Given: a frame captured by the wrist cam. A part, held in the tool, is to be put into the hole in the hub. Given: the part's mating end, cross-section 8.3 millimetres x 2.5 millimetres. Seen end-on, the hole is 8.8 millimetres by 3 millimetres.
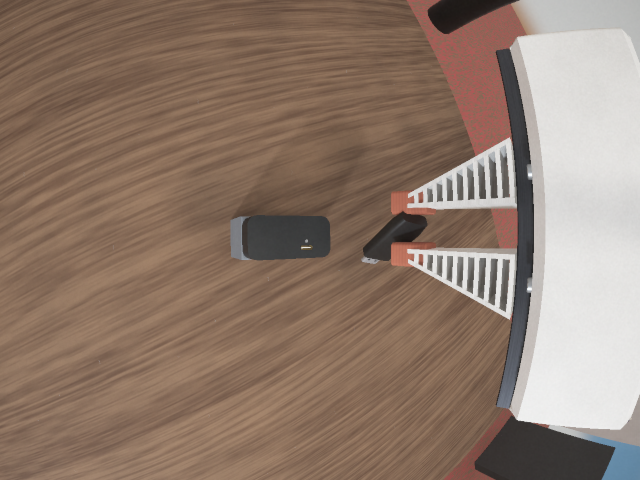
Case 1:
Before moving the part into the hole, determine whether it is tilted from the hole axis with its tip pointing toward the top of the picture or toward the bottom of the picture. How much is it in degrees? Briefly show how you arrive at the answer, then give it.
Tip at (368, 260)
30 mm back along its center line: (404, 228)
If it were straight, that would be at (413, 264)
The difference has a component of 35.6 px toward the top of the picture
At about 2.52 px/mm, that's 35.6 / 2.52 = 14.1 mm
Its tail end leans asin(14.1 / 30) = 28° that way, so its tip points toward the bottom of the picture
Final answer: 28° down
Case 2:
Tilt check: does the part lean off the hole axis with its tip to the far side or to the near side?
Far side
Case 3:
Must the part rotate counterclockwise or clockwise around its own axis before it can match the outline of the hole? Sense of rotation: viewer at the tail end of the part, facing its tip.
Counterclockwise
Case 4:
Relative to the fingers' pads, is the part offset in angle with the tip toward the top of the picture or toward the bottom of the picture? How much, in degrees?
31° down
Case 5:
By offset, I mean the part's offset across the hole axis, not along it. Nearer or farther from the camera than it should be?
farther
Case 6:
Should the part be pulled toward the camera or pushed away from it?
pulled
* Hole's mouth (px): (306, 247)
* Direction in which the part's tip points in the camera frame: [-0.35, 0.51, 0.78]
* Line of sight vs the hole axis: 25°
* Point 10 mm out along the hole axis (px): (313, 247)
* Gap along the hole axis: 66.6 mm
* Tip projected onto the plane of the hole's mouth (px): (308, 255)
